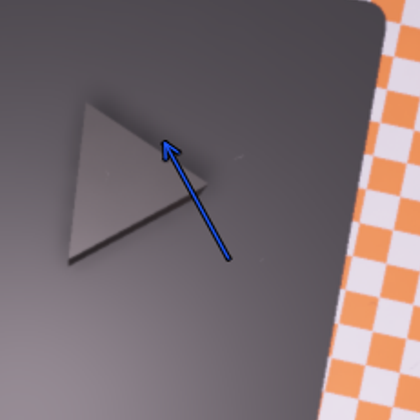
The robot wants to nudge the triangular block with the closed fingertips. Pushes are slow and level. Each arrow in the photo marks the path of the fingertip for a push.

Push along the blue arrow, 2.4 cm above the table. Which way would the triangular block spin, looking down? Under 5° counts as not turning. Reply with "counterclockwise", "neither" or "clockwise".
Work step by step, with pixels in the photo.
The push goes from (228, 258) to (165, 143).
In the photo, it goes mostly up.
The center of mass is at (119, 188).
The push's line passes right of the center of mass.
Pushing up, right of the center of mass, turns it counterclockwise.
Answer: counterclockwise
